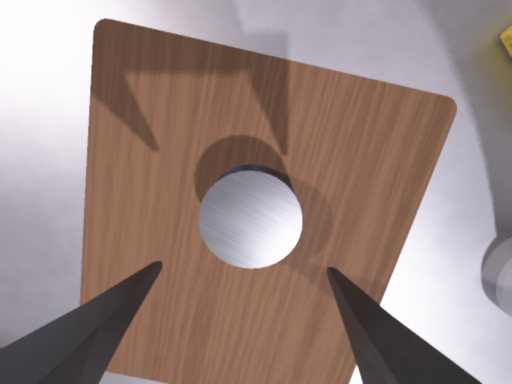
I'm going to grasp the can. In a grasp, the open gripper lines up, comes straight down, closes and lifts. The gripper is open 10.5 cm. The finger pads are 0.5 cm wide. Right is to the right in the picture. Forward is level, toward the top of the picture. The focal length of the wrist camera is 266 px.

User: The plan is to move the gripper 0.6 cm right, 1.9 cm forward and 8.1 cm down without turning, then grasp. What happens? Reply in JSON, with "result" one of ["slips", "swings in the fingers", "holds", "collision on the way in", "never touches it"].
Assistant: {"result": "holds"}

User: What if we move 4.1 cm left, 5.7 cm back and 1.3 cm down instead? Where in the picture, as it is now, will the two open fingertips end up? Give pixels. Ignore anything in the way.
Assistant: (121, 322) and (261, 328)

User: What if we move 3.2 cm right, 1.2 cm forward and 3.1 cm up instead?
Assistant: (199, 275) and (406, 282)

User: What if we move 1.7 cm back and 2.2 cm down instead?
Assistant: (175, 269) and (318, 274)

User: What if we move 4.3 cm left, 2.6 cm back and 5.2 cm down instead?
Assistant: (137, 259) and (259, 263)

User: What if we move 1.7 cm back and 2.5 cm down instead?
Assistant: (177, 267) and (317, 272)

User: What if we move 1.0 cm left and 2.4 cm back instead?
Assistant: (150, 296) and (308, 302)

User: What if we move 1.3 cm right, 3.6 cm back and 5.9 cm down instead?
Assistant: (204, 266) and (323, 271)

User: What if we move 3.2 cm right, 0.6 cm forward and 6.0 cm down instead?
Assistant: (225, 222) and (349, 225)
